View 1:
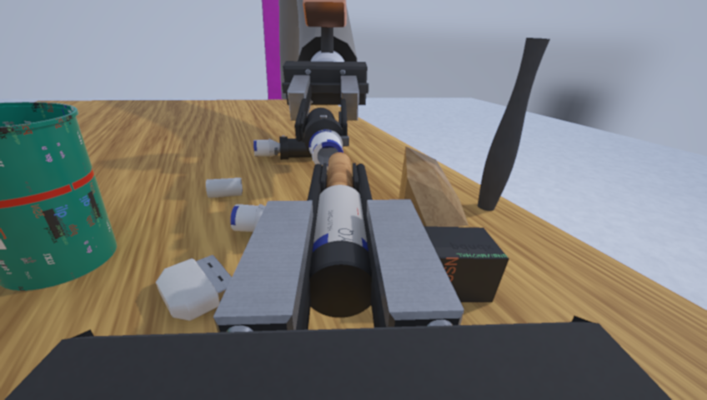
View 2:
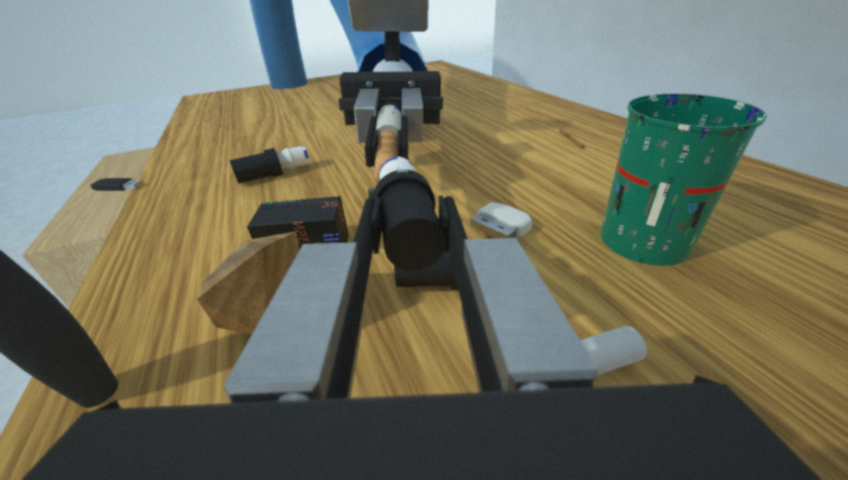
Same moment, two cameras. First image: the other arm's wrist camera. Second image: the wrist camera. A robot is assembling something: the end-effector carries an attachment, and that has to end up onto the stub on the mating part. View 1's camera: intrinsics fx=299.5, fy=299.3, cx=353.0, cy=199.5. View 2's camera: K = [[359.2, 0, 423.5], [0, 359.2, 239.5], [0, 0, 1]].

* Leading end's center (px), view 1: [328, 156]
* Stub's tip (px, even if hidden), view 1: [339, 161]
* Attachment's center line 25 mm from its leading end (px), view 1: [325, 141]
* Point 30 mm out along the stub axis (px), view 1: [339, 147]
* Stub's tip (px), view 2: [385, 178]
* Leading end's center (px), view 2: [397, 174]
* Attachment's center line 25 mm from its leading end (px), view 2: [402, 193]
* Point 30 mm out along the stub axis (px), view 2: [382, 207]
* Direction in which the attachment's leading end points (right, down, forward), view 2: [-0.16, -0.53, 0.84]
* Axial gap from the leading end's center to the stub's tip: 1 mm
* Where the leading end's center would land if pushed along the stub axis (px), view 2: [397, 172]
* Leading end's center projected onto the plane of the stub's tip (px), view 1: [328, 157]
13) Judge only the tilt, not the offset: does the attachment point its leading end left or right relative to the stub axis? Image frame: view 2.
Left
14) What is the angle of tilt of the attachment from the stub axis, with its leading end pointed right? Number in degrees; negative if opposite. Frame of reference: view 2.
-6
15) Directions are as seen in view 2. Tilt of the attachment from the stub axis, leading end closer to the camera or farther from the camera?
Farther
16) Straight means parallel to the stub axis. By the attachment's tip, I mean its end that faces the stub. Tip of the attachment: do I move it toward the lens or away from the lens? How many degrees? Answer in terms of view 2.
Toward the lens, 5°
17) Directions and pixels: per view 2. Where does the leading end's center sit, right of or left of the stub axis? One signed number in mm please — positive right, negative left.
6
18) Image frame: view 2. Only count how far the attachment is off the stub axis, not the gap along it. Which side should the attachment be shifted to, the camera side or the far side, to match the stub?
The far side, 4 mm.
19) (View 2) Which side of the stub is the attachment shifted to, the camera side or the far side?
The camera side, 4 mm.
